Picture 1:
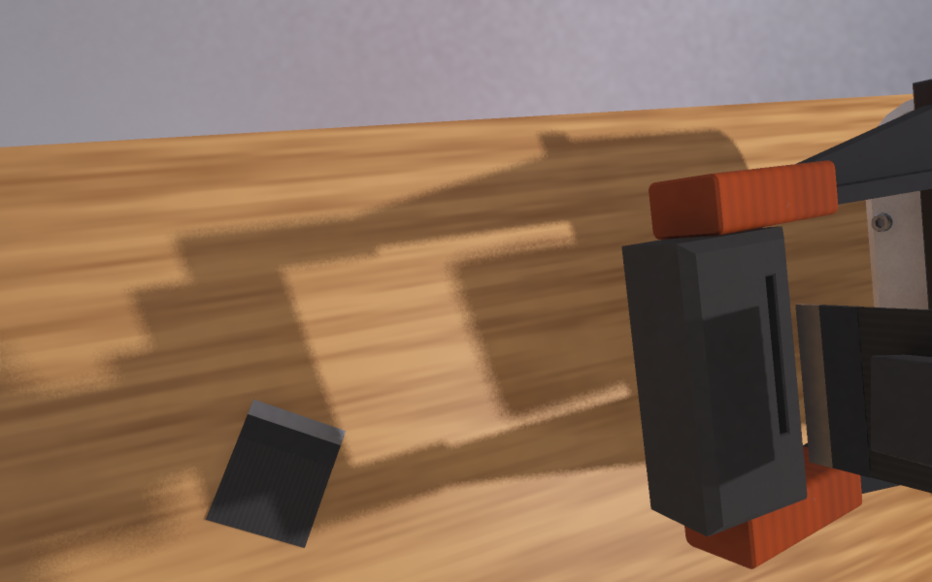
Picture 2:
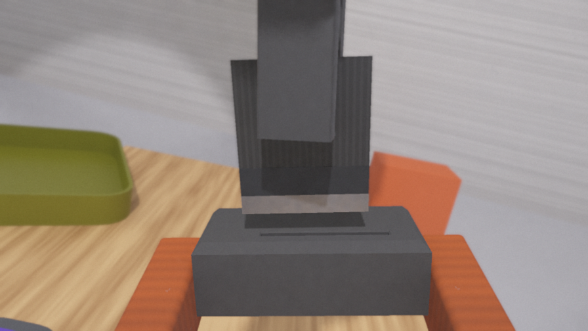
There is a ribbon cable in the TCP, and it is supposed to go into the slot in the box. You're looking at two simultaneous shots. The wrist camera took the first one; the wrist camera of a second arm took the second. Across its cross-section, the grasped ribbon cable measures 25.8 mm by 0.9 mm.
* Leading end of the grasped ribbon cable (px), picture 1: [804, 383]
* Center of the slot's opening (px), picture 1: [777, 355]
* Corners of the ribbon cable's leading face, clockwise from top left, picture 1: [795, 306], [799, 305], [812, 459], [809, 460]
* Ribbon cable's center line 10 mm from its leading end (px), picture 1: [865, 393]
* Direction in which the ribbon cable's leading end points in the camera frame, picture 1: [-0.48, -0.02, 0.87]
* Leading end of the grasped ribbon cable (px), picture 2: [305, 211]
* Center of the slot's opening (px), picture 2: [324, 233]
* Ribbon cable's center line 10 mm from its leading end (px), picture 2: [303, 166]
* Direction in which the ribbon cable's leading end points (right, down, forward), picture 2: [0.03, 0.93, 0.36]
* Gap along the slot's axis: 4.8 mm
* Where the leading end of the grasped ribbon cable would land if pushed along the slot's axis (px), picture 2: [305, 233]
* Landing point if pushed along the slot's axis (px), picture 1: [779, 379]
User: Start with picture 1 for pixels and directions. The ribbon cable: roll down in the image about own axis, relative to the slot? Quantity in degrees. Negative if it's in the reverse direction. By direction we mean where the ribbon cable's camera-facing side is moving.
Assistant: 0
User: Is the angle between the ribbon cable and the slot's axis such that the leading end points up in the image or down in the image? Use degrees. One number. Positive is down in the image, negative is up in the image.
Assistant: 1
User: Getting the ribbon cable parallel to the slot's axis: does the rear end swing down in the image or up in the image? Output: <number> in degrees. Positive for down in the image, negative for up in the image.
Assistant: 1
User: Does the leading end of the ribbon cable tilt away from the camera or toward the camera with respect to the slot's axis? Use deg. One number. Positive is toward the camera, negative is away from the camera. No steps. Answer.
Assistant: 5
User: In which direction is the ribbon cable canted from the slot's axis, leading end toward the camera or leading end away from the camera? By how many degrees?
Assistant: Toward, 5 degrees
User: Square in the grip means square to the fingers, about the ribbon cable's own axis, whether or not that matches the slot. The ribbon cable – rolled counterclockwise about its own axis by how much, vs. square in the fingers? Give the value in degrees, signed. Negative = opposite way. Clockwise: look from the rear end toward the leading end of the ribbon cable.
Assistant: 9
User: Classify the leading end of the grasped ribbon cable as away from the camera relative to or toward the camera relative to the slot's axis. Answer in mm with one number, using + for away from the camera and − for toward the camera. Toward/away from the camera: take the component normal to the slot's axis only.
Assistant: 1.3
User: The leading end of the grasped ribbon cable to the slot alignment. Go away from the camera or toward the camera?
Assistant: Toward
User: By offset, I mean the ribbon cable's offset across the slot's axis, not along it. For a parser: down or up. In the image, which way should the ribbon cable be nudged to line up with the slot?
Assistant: up
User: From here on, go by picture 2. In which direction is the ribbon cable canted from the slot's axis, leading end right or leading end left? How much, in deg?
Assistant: 0 degrees
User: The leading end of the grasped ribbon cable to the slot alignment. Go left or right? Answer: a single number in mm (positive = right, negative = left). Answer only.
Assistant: 4.0
